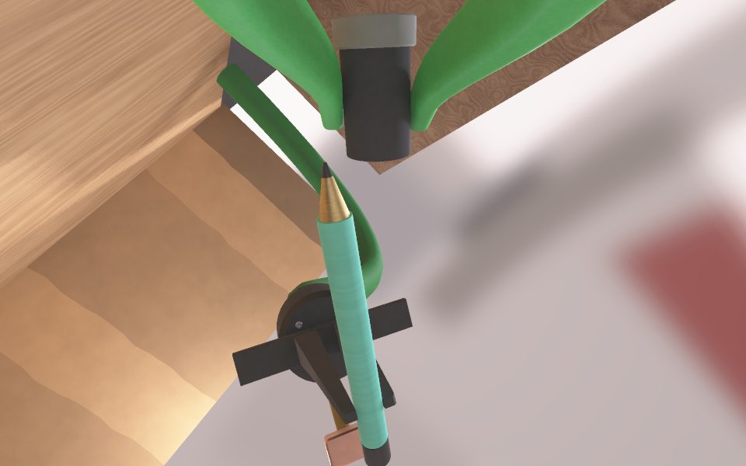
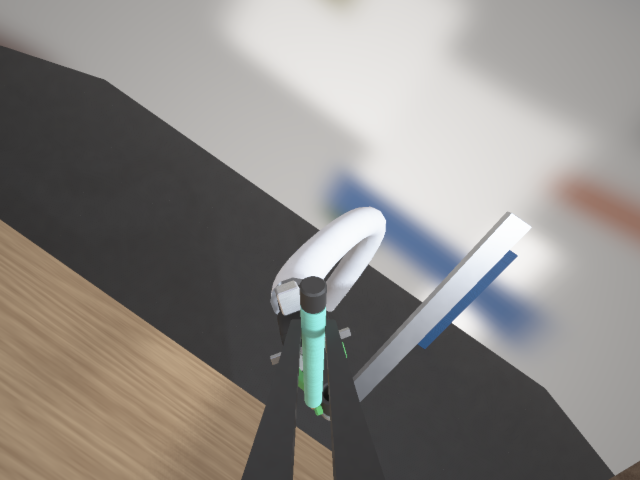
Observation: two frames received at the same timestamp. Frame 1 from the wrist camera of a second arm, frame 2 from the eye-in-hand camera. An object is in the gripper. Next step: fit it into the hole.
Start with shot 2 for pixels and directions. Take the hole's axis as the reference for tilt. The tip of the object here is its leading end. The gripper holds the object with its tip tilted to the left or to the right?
The tip is tilted to the left.

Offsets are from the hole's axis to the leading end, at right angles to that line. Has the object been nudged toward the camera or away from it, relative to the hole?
Toward it

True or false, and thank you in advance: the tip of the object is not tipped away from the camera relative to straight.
True

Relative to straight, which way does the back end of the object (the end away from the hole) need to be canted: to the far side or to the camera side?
Camera side

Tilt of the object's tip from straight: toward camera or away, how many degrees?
Toward, 3°

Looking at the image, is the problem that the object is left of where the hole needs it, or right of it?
It's left of it.

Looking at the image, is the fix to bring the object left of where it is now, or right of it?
The fix is to bring it right.

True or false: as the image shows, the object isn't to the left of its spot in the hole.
False
